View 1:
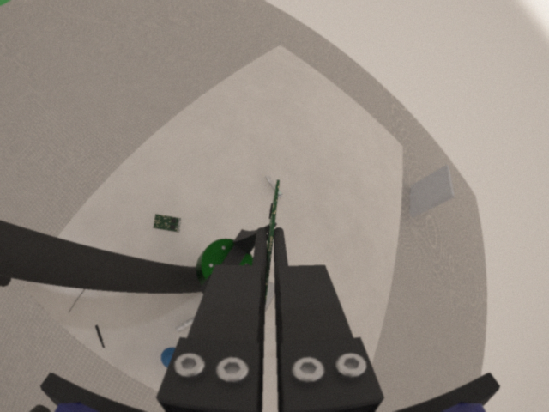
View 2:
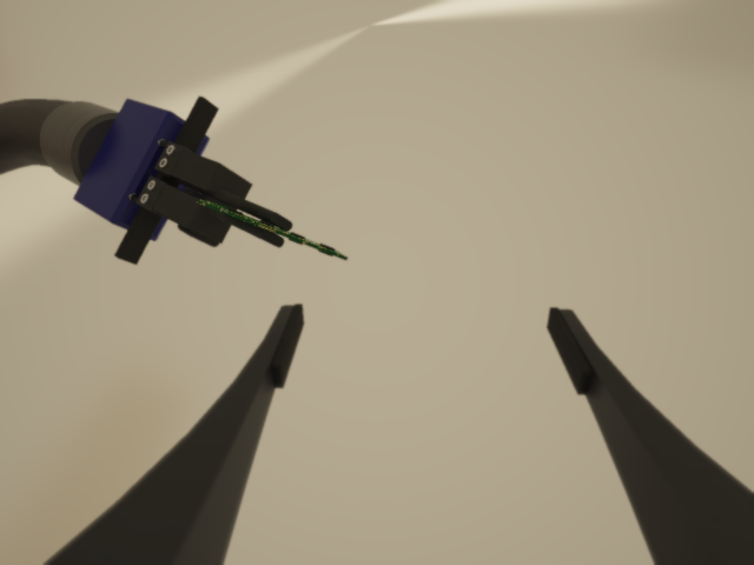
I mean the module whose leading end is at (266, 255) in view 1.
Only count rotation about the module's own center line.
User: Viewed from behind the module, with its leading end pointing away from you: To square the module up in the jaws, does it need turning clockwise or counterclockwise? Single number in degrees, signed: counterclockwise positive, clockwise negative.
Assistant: +6
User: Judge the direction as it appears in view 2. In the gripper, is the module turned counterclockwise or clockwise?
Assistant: Counterclockwise
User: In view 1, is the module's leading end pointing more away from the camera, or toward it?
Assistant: Away
